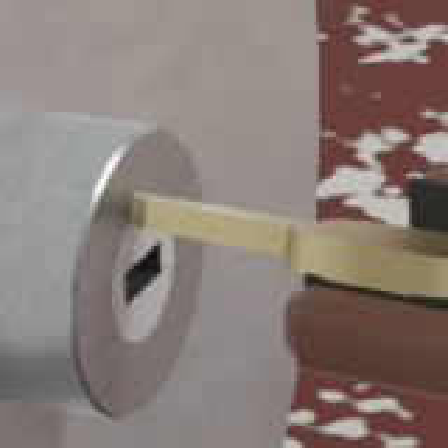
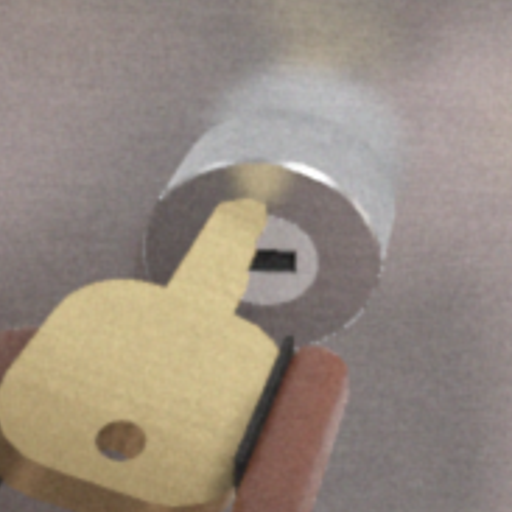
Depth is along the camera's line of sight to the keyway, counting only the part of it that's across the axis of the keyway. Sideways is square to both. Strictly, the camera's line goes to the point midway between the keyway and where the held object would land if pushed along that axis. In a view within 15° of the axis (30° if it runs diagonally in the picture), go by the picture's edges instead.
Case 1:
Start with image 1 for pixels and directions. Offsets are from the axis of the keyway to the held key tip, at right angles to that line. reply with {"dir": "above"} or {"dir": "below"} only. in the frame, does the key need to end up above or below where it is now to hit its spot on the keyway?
{"dir": "below"}
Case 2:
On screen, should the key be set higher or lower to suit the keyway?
lower
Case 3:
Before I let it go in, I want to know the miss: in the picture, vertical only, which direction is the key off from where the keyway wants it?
Up
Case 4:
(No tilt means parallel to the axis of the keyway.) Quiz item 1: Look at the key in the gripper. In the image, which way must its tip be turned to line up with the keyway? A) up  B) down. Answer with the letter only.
B
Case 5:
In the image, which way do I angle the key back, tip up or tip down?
Tip down
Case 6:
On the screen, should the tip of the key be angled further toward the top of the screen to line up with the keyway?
No
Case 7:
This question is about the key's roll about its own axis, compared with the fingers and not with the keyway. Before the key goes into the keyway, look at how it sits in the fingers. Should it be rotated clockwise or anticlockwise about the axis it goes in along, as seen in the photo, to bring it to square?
It should be rotated anticlockwise.
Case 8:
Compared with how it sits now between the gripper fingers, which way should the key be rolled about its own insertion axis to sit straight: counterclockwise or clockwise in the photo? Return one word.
counterclockwise
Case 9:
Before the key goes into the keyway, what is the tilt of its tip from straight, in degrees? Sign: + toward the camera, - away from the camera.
-3°
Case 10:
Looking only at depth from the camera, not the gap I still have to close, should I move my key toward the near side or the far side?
Toward the far side.
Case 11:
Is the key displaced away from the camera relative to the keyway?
No
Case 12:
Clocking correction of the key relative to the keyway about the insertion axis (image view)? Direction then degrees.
CCW 22 deg
